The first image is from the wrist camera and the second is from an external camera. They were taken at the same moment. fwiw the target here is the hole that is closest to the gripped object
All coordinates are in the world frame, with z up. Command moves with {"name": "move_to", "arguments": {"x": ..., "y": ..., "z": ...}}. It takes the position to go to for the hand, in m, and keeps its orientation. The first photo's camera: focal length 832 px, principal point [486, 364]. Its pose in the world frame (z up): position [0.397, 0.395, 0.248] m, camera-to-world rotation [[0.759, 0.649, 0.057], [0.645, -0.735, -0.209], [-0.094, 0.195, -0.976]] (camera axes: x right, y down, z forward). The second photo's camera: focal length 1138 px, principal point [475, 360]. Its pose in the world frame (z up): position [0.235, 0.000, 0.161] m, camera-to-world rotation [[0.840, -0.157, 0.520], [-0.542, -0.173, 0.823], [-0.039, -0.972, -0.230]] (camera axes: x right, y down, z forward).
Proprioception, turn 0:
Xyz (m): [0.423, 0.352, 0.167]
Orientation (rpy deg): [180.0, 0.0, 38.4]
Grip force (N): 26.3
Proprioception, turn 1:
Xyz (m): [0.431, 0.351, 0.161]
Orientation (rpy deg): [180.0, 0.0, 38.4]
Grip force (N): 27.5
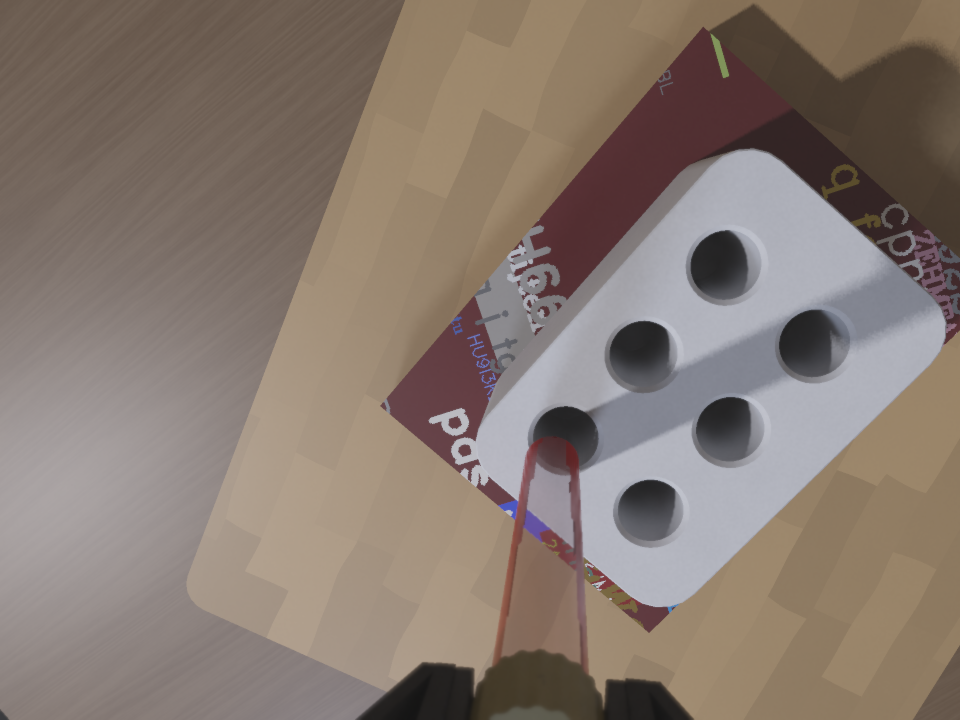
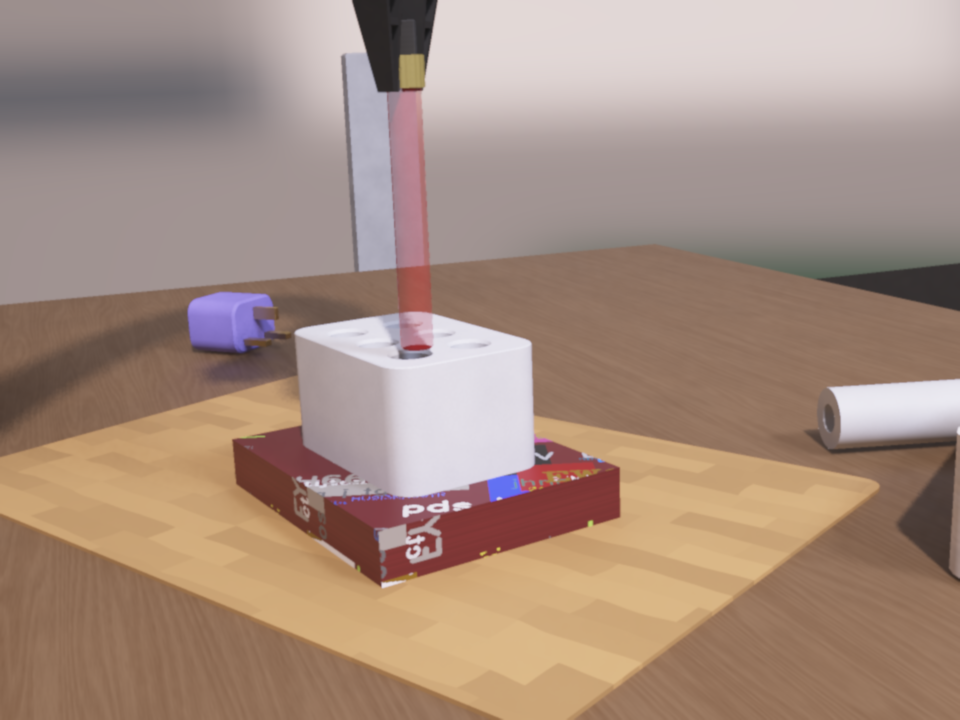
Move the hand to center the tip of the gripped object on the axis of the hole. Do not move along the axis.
{"name": "move_to", "arguments": {"x": 0.431, "y": 0.356, "z": 0.161}}
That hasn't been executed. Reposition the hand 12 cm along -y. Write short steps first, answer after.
Now at [0.431, 0.351, 0.161]
Move by [0.000, -0.120, 0.000]
x: 0.431 + 0.000 = 0.431
y: 0.351 - 0.120 = 0.231
z: 0.161 + 0.000 = 0.161
So: {"name": "move_to", "arguments": {"x": 0.431, "y": 0.231, "z": 0.161}}
